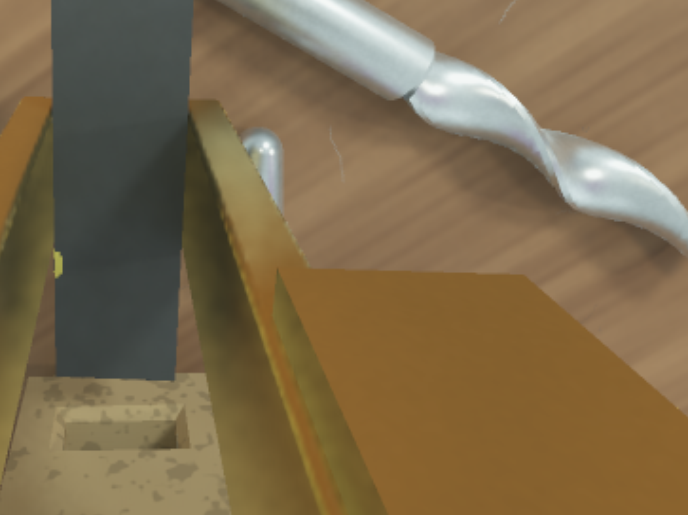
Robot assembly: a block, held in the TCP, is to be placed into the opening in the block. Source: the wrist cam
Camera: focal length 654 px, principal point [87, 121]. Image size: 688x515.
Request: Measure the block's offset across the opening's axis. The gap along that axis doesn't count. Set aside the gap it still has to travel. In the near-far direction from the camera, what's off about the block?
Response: It's too near the camera.

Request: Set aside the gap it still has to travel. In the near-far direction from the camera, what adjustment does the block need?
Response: Move it farther from the camera.

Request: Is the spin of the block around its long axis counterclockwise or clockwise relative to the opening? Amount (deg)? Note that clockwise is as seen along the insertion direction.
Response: 0.0°

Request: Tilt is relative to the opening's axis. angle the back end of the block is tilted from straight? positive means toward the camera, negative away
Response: +5.3°

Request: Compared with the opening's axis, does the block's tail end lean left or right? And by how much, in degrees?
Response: 3.8° right
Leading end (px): [115, 365]
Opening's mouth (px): [119, 426]
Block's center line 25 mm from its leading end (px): [117, 228]
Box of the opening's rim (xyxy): [61, 410, 178, 443]
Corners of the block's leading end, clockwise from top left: [59, 349], [171, 353], [175, 381], [55, 377]
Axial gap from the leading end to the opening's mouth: 15.3 mm
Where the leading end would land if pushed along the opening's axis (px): [120, 446]
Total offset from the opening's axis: 5.1 mm
